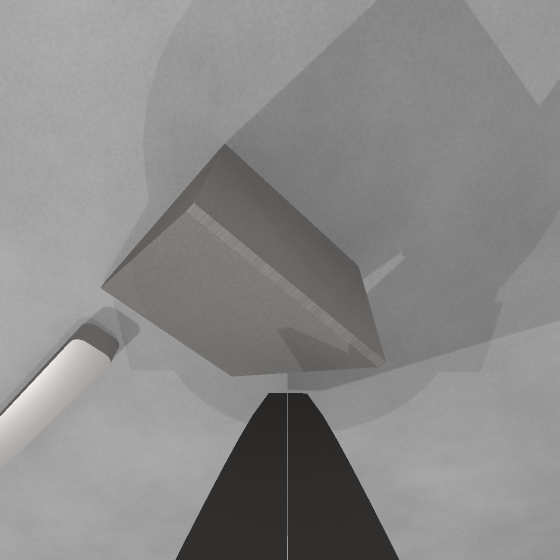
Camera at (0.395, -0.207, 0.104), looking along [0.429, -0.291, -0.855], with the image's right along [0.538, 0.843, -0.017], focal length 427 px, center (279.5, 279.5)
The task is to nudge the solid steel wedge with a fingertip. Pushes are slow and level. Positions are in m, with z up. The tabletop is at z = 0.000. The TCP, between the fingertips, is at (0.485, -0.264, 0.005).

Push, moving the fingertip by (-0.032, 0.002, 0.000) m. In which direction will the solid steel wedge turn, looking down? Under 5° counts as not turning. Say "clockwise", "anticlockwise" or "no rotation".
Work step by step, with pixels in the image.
The push goes from (287, 400) to (235, 332).
In the image, it goes mostly up.
The center of mass is at (242, 282). Projected to the push's height, it's at (245, 265).
The push's line passes left of the center of mass.
Pushing up, left of the center of mass, turns it clockwise.
Answer: clockwise
